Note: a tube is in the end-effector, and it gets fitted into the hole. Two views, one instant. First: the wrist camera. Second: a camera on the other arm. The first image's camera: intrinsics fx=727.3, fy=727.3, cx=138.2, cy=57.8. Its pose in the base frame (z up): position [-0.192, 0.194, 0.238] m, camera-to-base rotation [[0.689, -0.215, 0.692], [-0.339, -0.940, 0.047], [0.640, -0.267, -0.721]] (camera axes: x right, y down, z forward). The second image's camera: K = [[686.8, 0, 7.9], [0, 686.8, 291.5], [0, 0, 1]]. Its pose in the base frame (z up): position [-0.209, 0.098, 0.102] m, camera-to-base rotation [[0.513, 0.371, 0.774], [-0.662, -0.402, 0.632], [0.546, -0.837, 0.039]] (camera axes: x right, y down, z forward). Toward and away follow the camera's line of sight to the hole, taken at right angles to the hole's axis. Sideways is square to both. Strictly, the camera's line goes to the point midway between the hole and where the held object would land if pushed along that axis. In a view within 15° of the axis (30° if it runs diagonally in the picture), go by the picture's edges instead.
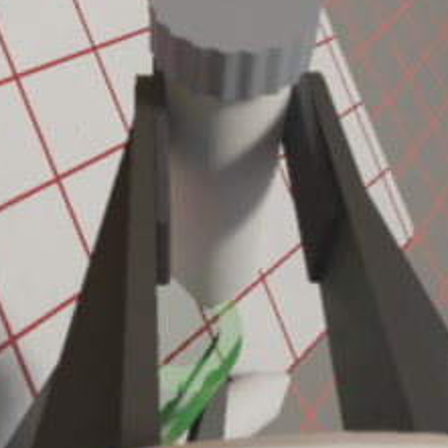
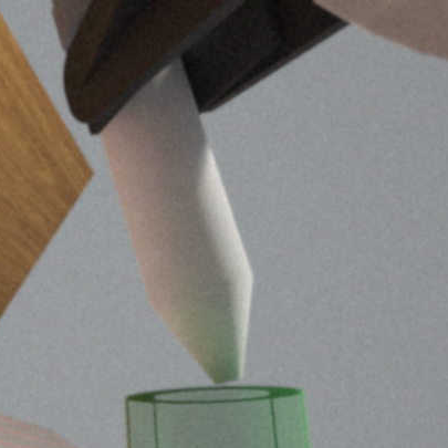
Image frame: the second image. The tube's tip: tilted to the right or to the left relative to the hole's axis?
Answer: Right
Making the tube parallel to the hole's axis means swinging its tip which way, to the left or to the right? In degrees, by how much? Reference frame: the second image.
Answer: 12.0 degrees left
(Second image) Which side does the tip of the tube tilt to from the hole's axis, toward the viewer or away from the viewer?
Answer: Away
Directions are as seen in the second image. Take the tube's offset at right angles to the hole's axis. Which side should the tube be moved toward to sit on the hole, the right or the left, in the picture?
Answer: left
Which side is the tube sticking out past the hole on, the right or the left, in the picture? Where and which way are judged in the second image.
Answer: right
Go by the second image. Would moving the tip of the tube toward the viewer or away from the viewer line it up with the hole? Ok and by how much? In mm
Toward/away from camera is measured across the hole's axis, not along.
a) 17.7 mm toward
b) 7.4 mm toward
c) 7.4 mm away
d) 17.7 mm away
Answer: b
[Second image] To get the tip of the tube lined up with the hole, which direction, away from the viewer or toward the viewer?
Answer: Toward
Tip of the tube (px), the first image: (208, 298)
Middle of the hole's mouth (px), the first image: (175, 319)
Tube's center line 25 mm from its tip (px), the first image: (214, 235)
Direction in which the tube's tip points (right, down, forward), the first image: [0.02, 0.73, 0.68]
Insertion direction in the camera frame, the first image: [-0.21, 0.70, 0.68]
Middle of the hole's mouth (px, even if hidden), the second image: (211, 395)
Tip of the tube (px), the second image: (228, 381)
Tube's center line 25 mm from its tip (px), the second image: (190, 258)
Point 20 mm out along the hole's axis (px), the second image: (202, 288)
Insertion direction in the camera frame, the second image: [0.01, 0.97, -0.25]
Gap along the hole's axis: 3.2 mm
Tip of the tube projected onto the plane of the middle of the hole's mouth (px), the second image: (230, 398)
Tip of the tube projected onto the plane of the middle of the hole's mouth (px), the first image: (204, 305)
